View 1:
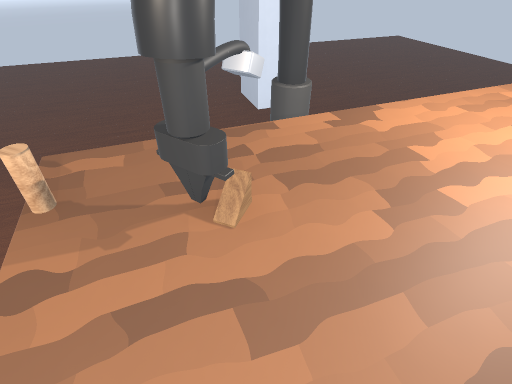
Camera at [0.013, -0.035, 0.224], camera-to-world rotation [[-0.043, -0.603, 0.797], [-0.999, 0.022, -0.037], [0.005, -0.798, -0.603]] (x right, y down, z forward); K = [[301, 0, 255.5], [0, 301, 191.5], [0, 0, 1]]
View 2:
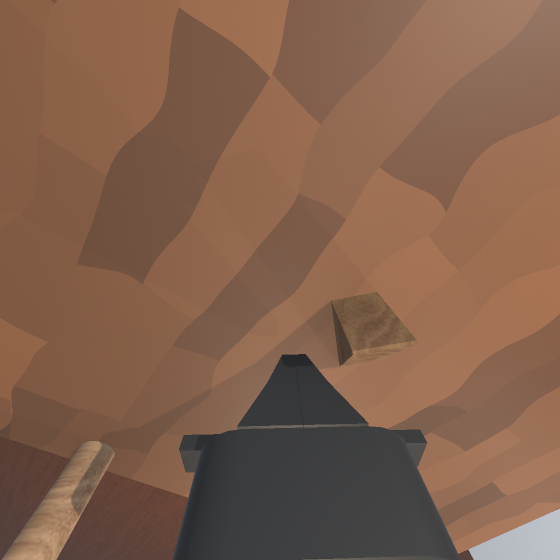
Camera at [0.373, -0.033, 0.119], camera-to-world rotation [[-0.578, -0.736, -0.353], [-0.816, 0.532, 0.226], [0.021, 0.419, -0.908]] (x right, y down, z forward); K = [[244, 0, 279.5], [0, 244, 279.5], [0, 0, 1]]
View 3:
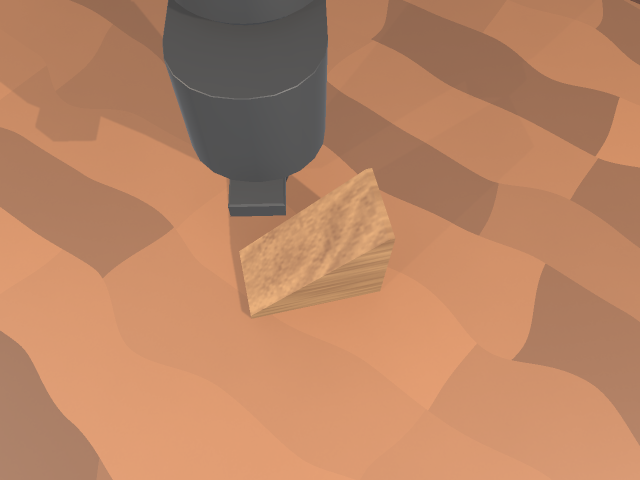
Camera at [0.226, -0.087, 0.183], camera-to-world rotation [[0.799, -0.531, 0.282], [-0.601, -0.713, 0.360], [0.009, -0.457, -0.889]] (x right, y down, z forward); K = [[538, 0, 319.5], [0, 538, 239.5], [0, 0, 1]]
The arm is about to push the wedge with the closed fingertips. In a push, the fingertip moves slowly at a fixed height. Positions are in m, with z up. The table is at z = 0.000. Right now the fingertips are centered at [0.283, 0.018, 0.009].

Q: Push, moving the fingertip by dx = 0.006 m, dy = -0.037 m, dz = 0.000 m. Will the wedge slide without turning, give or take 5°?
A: No.

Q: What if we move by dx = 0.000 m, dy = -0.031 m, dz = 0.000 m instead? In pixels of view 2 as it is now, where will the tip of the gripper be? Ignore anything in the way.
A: [339, 334]
